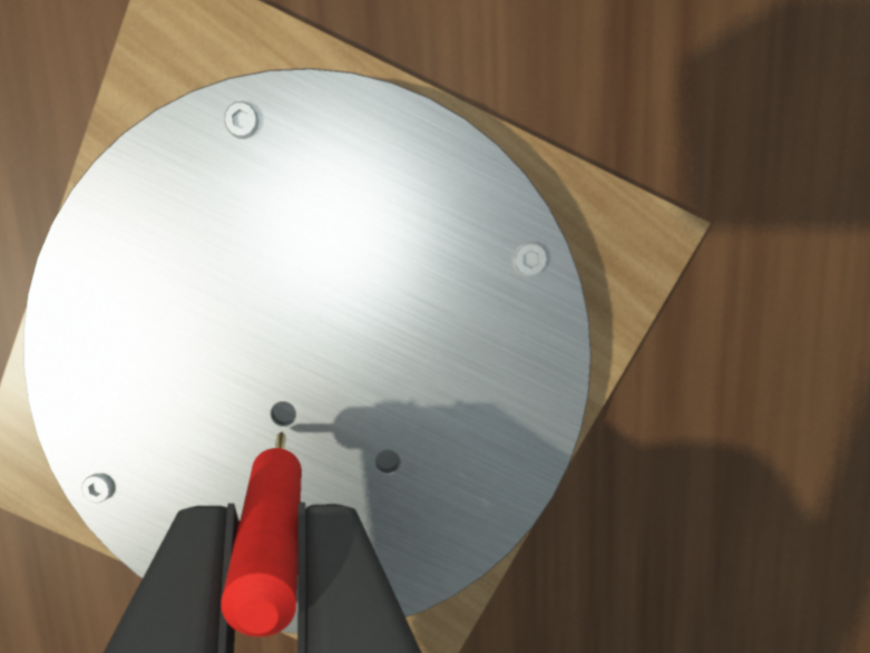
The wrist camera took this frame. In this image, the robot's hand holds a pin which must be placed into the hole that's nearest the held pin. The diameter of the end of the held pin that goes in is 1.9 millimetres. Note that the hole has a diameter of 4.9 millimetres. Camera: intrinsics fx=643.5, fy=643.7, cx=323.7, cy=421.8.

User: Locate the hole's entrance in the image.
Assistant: [283, 414]
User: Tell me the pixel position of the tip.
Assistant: [281, 432]
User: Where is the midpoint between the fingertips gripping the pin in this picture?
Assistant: [268, 514]
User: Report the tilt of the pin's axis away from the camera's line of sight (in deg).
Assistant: 20 degrees
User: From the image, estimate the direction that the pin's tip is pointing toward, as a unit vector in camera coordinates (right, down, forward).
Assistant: [-0.02, -0.33, 0.94]
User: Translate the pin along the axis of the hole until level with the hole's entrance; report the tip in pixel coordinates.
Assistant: [283, 429]
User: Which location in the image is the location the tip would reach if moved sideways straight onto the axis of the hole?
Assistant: [281, 416]
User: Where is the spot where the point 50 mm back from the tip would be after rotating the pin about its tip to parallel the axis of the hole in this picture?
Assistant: [233, 531]
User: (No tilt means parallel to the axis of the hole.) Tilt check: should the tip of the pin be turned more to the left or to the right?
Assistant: right
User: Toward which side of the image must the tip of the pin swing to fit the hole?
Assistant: Right
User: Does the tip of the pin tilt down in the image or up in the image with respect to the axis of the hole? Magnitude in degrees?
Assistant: Up, 6 degrees
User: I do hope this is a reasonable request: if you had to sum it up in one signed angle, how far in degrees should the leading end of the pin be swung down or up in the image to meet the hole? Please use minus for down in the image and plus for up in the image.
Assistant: -6°
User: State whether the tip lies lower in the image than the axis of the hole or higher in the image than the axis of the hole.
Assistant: Lower
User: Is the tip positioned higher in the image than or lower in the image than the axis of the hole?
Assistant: Lower
